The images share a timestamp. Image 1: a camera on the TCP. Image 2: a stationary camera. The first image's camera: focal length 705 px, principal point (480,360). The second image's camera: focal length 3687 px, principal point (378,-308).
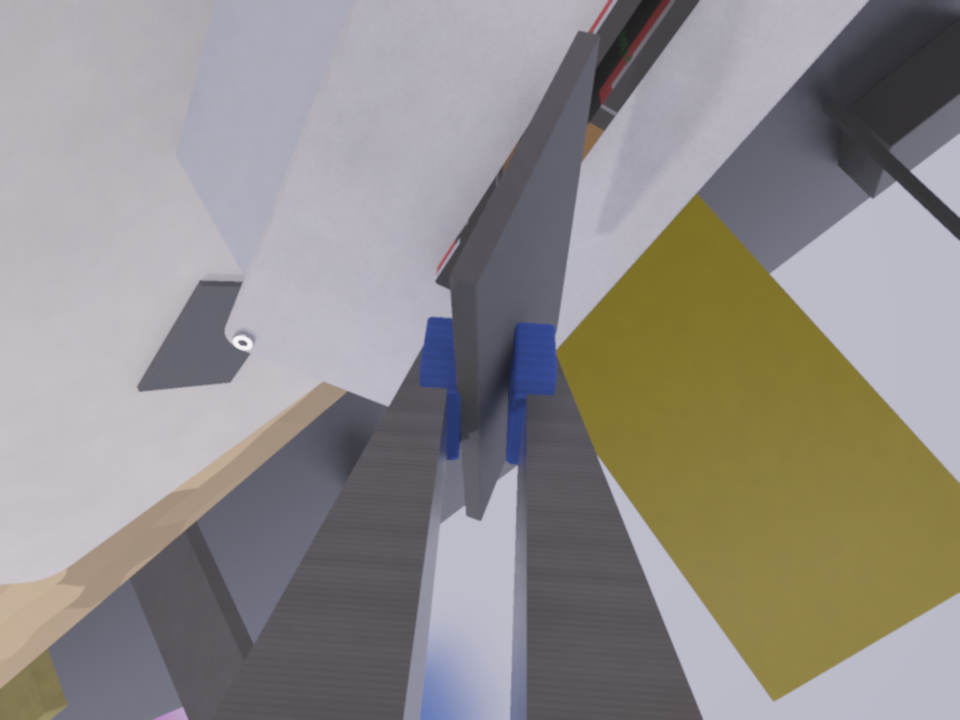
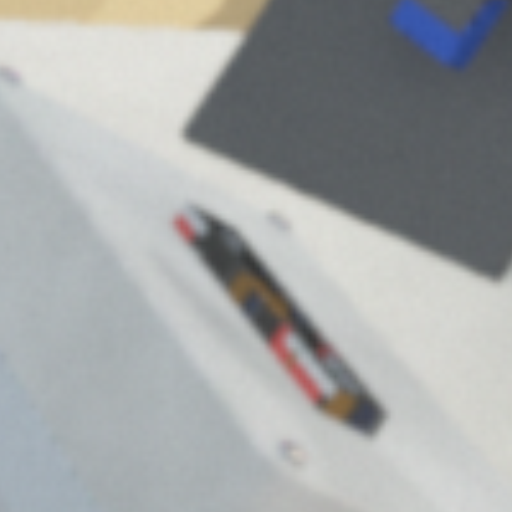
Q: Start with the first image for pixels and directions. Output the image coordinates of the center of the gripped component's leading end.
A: (565,214)
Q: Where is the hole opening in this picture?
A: (547,160)
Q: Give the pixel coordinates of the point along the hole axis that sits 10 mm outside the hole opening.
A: (548,187)
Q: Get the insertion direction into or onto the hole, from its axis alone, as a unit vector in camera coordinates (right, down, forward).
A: [0.06, -0.71, 0.71]
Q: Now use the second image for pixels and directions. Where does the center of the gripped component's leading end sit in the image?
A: (333,207)
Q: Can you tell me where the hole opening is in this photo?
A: (282,302)
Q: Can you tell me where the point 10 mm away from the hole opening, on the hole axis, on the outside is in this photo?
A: (314,253)
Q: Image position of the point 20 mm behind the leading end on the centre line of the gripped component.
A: (395,111)
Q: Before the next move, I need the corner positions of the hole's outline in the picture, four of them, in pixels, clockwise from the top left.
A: (205,214), (226,226), (367,398), (344,386)
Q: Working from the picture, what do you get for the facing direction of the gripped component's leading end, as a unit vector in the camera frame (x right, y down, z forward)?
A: [-0.52, 0.78, -0.34]
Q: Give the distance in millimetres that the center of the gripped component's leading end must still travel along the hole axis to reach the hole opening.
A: 18.9 mm
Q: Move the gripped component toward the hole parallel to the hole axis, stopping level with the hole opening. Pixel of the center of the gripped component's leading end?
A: (273,299)
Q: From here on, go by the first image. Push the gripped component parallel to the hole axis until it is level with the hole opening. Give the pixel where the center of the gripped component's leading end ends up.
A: (562,161)
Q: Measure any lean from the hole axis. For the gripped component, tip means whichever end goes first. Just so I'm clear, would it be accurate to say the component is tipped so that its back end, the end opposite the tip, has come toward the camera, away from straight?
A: No
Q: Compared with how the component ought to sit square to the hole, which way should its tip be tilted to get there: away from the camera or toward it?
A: Away from the camera
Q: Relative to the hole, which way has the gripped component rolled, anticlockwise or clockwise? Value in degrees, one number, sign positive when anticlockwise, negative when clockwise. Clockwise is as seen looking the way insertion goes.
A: 26
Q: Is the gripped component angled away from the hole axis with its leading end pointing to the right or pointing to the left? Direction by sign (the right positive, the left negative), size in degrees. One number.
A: 19
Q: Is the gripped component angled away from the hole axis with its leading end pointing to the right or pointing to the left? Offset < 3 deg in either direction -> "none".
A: Right
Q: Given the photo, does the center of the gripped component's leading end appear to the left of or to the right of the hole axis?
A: Right
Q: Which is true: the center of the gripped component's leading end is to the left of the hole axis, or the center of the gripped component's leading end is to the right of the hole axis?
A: Right
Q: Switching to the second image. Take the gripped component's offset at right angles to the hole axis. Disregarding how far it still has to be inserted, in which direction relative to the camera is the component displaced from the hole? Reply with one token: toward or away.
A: toward
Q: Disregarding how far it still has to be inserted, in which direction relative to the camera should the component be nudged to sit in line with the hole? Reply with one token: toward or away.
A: away
